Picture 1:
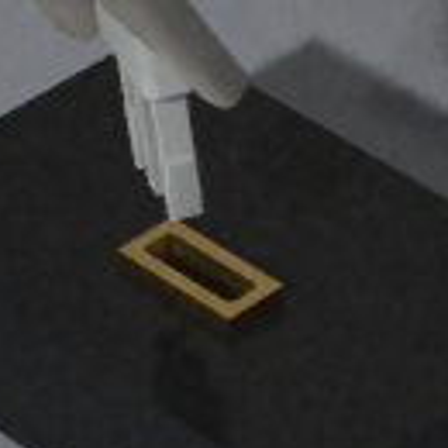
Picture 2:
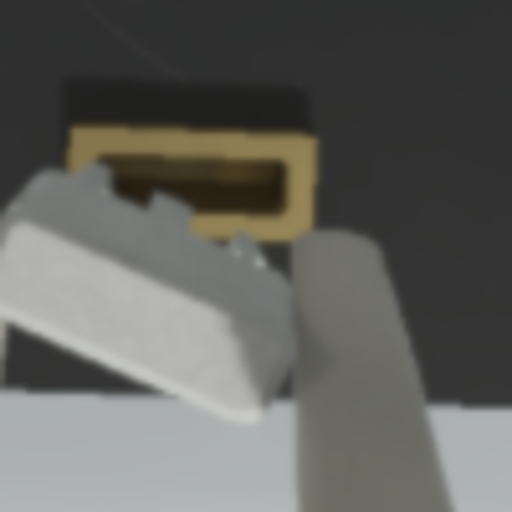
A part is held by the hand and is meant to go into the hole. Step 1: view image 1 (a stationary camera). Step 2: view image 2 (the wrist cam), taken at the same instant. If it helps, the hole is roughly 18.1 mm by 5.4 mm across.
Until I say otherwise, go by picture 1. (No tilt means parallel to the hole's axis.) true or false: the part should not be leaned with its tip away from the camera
false
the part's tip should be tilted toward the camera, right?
no
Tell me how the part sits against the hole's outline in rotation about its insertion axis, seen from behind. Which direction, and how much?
Clockwise, 22 degrees
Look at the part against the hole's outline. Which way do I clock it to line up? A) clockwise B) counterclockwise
B
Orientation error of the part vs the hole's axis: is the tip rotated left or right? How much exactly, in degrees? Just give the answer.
Right, 1°
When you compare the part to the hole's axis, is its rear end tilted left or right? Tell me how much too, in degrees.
Left, 1°
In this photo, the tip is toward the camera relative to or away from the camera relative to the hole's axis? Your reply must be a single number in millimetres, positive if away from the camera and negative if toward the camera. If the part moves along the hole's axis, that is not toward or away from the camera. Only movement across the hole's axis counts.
1.3
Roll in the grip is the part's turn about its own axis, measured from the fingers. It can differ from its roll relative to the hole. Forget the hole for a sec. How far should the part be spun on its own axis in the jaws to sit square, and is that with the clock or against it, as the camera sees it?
25 degrees against the clock
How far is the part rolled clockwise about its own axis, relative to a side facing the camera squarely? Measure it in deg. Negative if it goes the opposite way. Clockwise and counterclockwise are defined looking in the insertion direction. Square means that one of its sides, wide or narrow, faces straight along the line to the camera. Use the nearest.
-14
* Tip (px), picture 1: (169, 187)
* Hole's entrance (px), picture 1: (199, 267)
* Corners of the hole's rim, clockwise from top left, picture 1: (140, 249), (170, 231), (259, 285), (229, 304)
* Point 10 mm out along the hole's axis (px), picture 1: (191, 208)
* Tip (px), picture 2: (163, 223)
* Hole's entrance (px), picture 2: (191, 185)
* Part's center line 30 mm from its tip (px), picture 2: (142, 293)
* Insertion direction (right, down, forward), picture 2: [-0.05, -0.23, 0.97]
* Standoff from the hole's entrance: 12.9 mm
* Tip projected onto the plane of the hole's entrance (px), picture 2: (164, 197)
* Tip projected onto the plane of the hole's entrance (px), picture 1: (180, 264)
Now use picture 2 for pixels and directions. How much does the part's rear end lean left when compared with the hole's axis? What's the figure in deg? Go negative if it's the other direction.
3
